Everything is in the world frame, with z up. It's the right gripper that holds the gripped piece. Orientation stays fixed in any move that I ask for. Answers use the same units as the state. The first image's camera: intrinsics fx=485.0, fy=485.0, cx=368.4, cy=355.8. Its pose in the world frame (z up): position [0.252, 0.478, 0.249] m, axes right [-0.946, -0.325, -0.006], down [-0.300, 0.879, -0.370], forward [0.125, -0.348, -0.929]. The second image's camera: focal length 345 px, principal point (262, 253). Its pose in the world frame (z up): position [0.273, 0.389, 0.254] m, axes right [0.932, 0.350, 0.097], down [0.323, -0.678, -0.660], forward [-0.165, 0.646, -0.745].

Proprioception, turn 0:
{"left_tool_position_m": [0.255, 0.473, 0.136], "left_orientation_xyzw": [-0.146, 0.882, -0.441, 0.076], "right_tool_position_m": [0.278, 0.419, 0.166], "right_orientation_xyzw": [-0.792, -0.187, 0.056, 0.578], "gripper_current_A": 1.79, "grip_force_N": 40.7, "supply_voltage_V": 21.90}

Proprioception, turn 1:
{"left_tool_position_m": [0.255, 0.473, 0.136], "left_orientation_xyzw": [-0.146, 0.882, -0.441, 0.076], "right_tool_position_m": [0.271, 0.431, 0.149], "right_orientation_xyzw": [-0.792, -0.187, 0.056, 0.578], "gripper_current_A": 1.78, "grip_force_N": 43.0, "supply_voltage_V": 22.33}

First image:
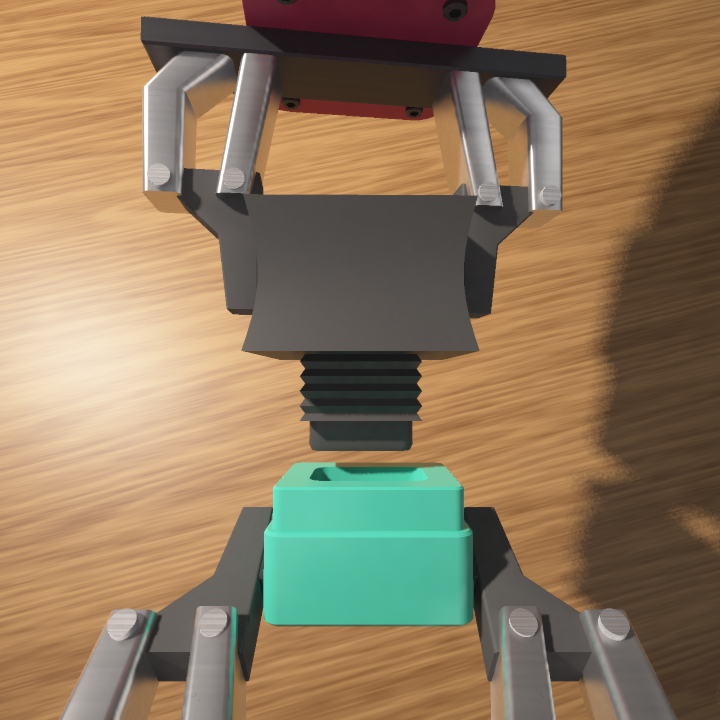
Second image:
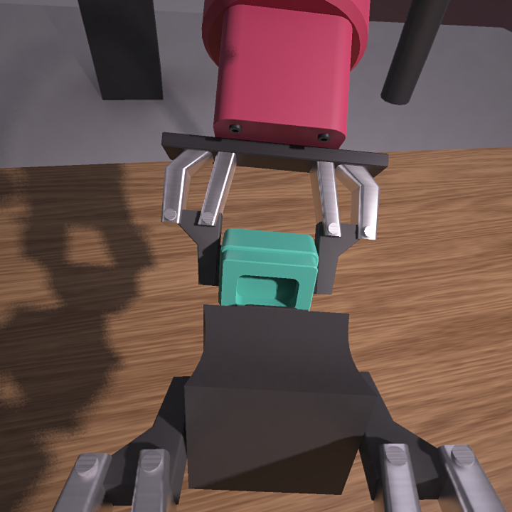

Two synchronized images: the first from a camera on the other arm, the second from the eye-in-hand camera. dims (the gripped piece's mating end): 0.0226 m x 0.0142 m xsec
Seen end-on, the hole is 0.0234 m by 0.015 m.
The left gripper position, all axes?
[0.255, 0.473, 0.136]
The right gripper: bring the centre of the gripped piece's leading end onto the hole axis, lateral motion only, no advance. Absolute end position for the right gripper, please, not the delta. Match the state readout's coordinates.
[0.268, 0.433, 0.158]
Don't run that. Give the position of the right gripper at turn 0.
[0.278, 0.419, 0.166]
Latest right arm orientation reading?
[-0.792, -0.187, 0.056, 0.578]
